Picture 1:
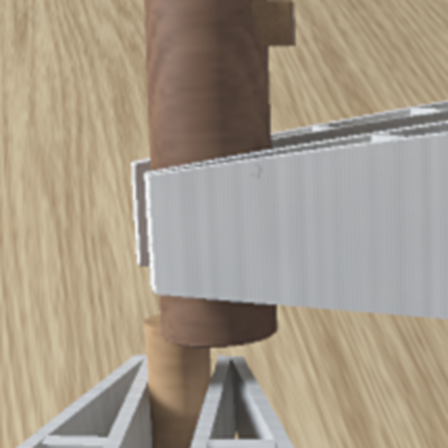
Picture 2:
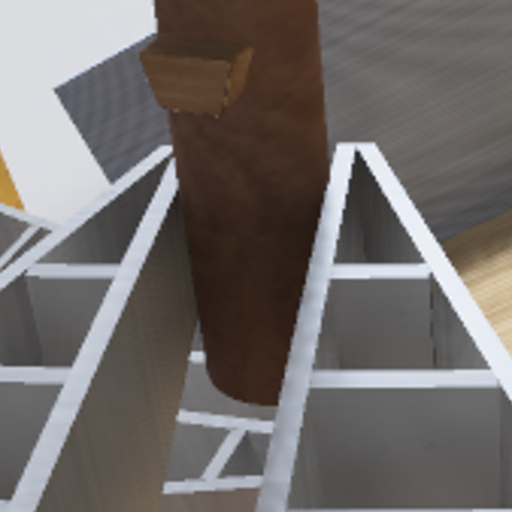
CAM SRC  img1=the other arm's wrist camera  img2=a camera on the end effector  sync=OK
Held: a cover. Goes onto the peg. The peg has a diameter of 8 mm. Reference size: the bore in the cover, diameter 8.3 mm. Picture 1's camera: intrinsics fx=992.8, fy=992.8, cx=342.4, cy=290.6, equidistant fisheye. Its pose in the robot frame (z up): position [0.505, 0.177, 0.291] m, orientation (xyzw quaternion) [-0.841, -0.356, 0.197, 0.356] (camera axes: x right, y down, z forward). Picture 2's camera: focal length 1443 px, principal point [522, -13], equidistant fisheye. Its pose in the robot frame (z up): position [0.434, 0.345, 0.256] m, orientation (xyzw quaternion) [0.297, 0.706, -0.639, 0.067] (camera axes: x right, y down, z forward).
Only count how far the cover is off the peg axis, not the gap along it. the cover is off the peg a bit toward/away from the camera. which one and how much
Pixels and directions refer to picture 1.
toward, 12 mm
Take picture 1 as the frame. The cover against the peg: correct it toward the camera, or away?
away
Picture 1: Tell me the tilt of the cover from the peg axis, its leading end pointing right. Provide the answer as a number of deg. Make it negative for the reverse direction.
1
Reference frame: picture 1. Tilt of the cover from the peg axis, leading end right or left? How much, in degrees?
Right, 1°
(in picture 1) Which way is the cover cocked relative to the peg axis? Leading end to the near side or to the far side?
Near side
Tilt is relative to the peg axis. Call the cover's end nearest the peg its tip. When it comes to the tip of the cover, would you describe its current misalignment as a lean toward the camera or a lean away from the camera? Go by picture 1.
Toward
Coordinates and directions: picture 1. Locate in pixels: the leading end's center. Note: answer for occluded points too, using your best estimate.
[220, 333]
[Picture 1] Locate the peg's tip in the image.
[177, 320]
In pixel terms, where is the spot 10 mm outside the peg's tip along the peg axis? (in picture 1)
[173, 240]
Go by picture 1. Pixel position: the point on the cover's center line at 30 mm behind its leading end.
[207, 62]
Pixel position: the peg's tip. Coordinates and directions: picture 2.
[410, 349]
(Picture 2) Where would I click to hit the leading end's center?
[276, 363]
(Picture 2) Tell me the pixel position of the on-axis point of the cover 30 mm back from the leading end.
[243, 76]
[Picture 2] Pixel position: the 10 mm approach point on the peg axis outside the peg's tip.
[400, 264]
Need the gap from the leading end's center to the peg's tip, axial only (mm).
1 mm
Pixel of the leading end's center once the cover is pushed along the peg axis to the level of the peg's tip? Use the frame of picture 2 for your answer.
[278, 375]
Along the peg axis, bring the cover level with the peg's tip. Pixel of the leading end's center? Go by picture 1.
[220, 345]
